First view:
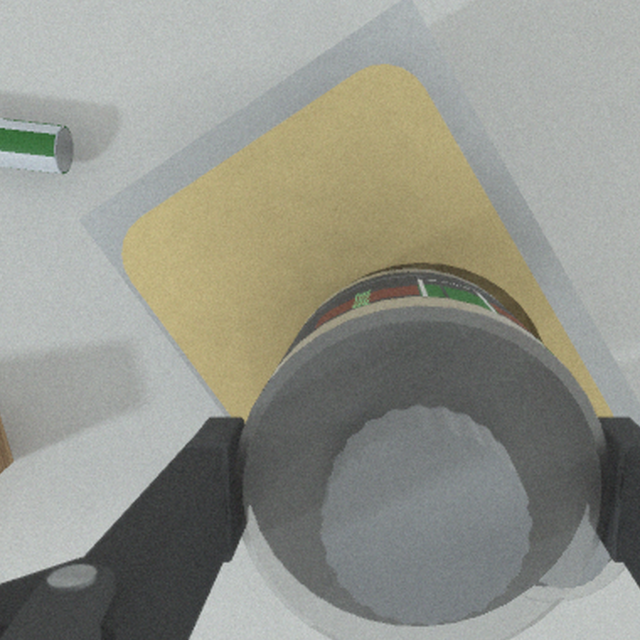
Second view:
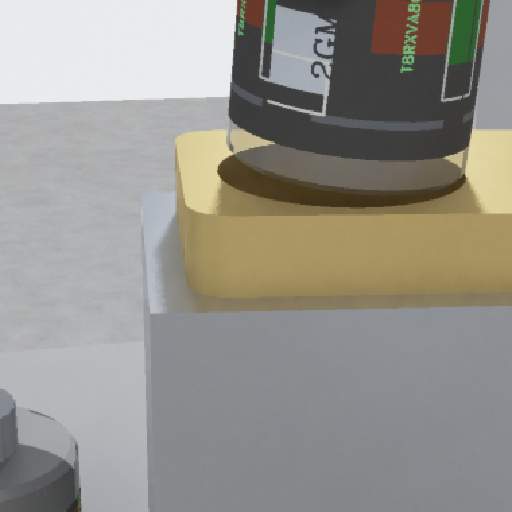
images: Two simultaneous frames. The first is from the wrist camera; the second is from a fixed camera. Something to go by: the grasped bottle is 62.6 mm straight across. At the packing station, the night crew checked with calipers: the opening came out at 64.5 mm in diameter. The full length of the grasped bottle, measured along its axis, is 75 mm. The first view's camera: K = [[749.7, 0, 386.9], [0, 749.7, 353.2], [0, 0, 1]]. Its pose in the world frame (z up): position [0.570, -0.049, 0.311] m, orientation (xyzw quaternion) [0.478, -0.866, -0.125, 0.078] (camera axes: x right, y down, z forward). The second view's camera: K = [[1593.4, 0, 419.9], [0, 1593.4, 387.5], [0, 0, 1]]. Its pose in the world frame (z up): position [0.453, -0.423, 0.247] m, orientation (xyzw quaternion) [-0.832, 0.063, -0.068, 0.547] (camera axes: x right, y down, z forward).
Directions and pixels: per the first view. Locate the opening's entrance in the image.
(420, 391)
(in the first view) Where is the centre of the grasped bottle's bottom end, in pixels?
(410, 395)
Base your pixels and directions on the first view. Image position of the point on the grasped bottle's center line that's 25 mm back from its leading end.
(414, 426)
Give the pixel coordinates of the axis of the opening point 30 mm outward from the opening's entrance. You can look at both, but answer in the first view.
(428, 439)
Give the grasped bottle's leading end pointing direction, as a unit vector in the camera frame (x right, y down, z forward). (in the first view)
[0.00, -0.21, 0.98]
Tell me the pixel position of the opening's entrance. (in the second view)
(342, 171)
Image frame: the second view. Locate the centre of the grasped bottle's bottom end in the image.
(346, 159)
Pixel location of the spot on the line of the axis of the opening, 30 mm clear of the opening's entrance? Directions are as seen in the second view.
(345, 55)
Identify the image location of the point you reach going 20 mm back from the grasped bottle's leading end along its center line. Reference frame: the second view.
(354, 84)
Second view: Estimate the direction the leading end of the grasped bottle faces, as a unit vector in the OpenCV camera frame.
[-0.13, 0.91, 0.40]
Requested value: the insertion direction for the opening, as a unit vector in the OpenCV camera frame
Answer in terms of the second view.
[-0.04, 0.92, 0.39]
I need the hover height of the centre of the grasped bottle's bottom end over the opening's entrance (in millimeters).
2.6
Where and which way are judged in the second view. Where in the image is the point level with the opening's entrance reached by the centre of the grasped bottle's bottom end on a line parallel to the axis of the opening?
(345, 169)
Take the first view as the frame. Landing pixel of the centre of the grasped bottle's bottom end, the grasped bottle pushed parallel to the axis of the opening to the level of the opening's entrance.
(410, 391)
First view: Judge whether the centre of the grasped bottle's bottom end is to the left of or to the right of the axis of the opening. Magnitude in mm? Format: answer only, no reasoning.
2.6 mm left
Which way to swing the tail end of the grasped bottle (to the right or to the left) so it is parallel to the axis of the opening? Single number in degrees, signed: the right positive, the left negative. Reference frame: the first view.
0.2
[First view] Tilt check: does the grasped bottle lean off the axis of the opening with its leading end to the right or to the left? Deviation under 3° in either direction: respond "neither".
neither
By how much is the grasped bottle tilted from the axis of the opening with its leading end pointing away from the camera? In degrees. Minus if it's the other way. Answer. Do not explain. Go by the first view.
4.8
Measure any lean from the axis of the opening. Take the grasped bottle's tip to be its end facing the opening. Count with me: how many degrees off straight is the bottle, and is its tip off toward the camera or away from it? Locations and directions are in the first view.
4.8 degrees, away from the camera.
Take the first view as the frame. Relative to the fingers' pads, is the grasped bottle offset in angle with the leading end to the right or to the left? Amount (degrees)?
0.0°
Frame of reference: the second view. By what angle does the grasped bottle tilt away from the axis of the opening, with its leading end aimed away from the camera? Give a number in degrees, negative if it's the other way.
1.1
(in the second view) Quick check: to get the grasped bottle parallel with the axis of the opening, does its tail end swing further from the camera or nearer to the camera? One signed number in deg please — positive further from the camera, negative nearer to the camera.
1.1
